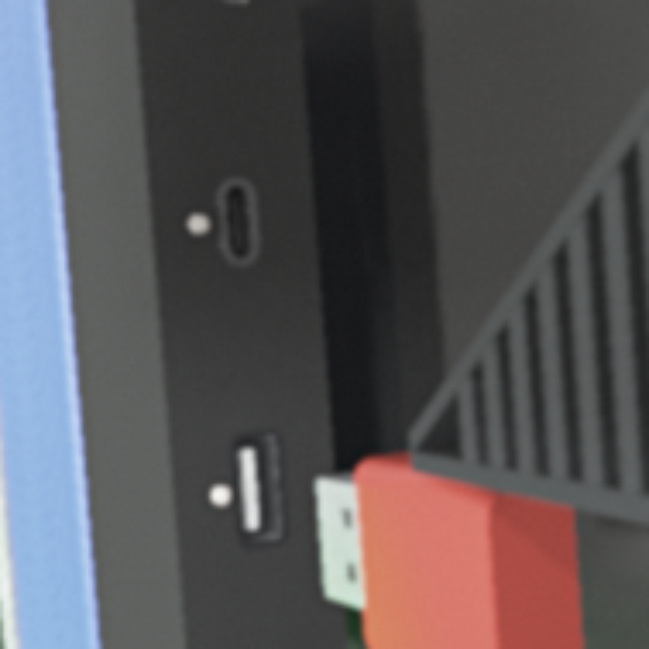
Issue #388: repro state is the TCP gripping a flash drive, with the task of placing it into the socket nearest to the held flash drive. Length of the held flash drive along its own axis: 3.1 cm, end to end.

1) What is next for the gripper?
Move the flash drive 0.3 cm toward the top of the picture and 0.5 cm further from the camera. Then push it straight in.

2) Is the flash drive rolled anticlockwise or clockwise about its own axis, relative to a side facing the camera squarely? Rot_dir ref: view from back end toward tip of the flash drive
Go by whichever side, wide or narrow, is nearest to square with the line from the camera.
anticlockwise
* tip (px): (339,534)
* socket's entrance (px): (259,489)
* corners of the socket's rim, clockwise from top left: (236,440), (274,435), (282,537), (245,543)
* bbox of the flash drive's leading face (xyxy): [316, 472, 363, 597]
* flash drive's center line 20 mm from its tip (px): (454,563)
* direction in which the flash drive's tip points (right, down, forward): [-0.45, 0.00, 0.89]
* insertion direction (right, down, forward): [-0.45, 0.00, 0.89]
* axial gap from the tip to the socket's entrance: 3.0 cm
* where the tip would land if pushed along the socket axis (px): (215,503)
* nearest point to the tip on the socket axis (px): (390,516)
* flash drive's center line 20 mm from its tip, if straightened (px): (454,563)
